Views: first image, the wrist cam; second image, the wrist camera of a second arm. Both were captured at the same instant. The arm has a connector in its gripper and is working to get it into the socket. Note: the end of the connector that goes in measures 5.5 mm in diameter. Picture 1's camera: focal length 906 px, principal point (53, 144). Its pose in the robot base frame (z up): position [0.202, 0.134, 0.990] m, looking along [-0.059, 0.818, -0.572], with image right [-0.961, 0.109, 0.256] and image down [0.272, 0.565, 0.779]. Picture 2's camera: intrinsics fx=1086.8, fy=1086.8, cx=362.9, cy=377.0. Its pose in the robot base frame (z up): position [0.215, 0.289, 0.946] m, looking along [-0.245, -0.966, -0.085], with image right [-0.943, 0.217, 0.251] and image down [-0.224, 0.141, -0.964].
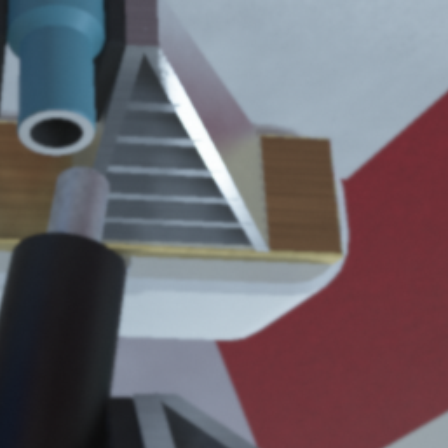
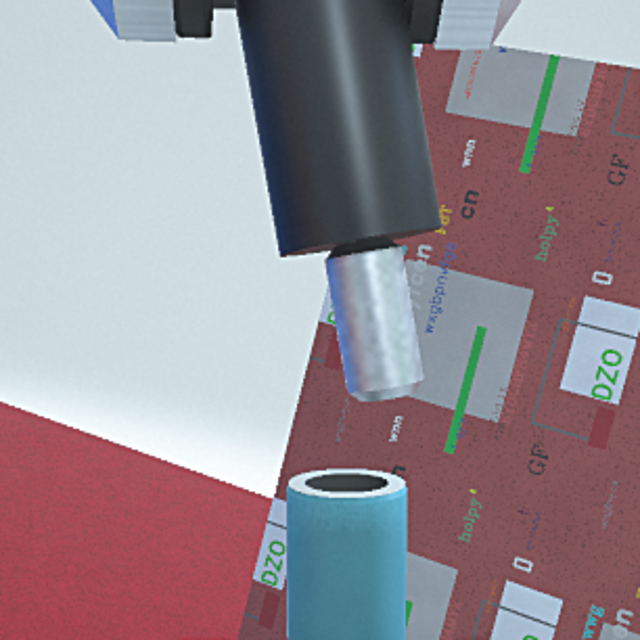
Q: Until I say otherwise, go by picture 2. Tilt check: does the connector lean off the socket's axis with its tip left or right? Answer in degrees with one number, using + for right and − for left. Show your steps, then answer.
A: Tip at (387, 396)
20 mm back along its center line: (338, 113)
If it were straight, that would be at (389, 106)
The difference has a component of 51.2 px left
At about 14.55 px/mm, that's 51.2 / 14.55 = 3.5 mm
Its tail end leans asin(3.5 / 20) = 10° that way, so its tip points right
Answer: 10
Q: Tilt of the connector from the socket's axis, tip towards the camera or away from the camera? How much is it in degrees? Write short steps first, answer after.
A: If it were straight, the connector would be seen about 81° from end-on
It's seen about 85° from end-on
Its tail end leans 85 - 81 = 4° away from the camera, so its tip points towards the camera
Answer: towards, 4 degrees
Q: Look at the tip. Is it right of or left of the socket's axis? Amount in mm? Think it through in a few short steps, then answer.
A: Tip at (387, 396), socket at (346, 483)
Gap along the axis ≈ 6.1 mm
Pushed straight in, it lands at (386, 481)
Its miss has a component of 40.2 px right
Scale that way ≈ 14.04 px/mm
Offset = 40.2 / 14.04 = 2.9 mm
Answer: right, 2.9 mm
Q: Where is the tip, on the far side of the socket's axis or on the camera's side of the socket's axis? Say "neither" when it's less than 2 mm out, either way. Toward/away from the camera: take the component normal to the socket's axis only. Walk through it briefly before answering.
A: Picture 2: tip at (387, 396), socket at (346, 483)
Picture 1: tip at (84, 178), socket at (56, 133)
Let g be the gap along the axis, d the offset away from picture 2's camera, and s the offset to the right in picture 2
s ≈ 2.9 mm
In picture 2 it looks 6.1 mm out along the axis: 0.97 g + 0.24 d = 6.1
In picture 1 it looks 4.8 mm out along the axis: 0.82 g - 0.57 d + 0.07 s = 4.8
Solving: g = 6.1 mm, d = 0.7 mm
Answer: neither
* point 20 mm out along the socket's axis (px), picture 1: (57, 300)
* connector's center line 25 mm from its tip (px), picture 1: (44, 399)
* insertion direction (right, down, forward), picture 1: [-0.01, -0.82, 0.57]
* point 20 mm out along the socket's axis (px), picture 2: (347, 197)
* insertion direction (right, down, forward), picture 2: [0.00, 0.99, 0.14]
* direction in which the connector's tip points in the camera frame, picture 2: [0.17, 0.98, 0.07]
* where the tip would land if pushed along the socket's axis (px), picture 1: (83, 130)
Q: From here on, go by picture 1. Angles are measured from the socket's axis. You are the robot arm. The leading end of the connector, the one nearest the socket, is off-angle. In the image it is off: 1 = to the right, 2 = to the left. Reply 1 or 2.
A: 1
